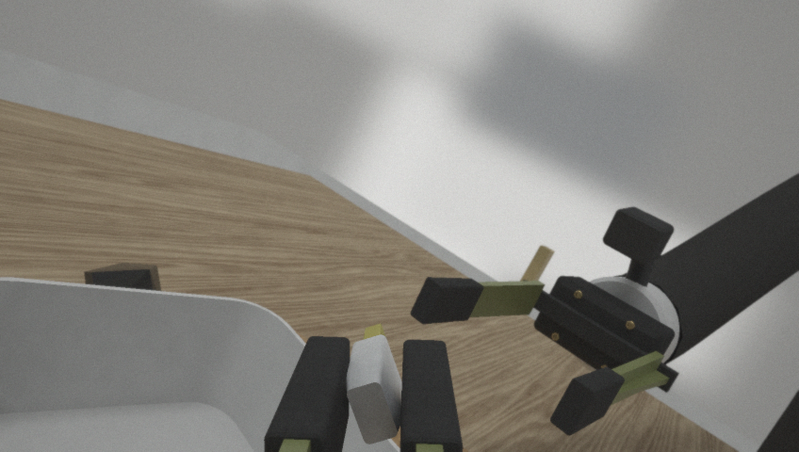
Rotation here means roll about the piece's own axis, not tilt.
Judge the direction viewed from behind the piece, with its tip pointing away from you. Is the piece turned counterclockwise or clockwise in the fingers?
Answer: counterclockwise

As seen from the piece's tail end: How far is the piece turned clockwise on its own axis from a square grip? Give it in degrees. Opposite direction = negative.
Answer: -20
